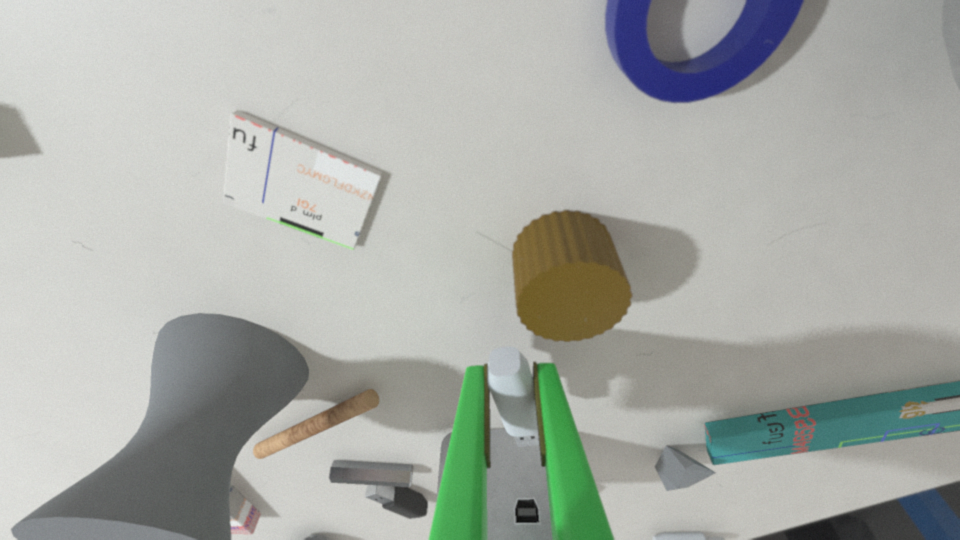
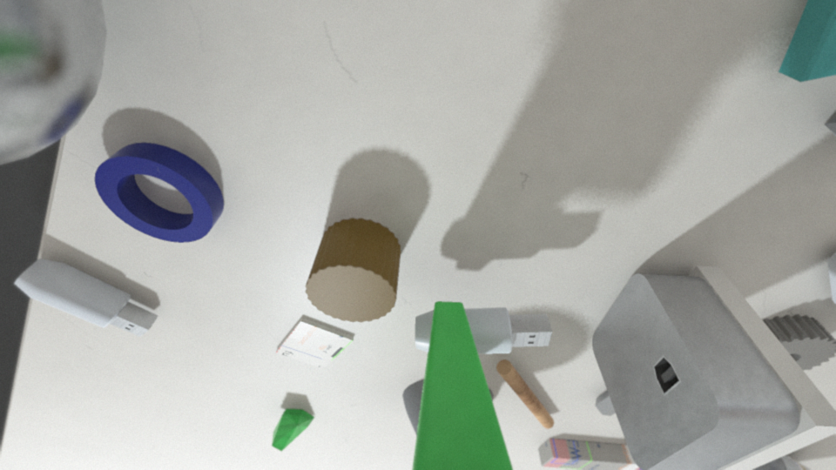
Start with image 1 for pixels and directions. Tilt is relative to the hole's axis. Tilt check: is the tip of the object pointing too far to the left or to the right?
right
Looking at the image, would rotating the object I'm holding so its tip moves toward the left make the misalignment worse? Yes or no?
No
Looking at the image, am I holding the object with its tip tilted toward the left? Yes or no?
No
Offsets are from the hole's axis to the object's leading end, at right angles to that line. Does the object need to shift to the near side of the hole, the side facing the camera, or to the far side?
near
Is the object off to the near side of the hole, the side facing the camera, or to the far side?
far
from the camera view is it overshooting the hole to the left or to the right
to the right
